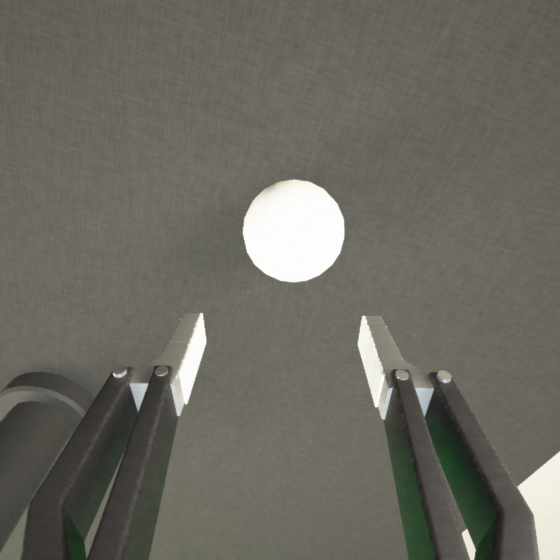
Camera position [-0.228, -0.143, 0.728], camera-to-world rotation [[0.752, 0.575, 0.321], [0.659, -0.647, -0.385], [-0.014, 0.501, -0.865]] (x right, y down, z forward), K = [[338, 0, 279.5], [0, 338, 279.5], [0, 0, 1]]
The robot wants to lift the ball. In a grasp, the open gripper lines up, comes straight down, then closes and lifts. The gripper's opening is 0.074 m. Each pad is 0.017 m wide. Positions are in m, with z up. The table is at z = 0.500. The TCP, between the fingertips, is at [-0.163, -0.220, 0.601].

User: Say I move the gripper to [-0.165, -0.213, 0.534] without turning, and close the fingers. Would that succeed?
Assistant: Yes.

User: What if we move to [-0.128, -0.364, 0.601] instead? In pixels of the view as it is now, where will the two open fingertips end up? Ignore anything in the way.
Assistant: [124, 482] and [234, 484]

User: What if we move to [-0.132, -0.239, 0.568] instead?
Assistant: [238, 340] and [359, 342]
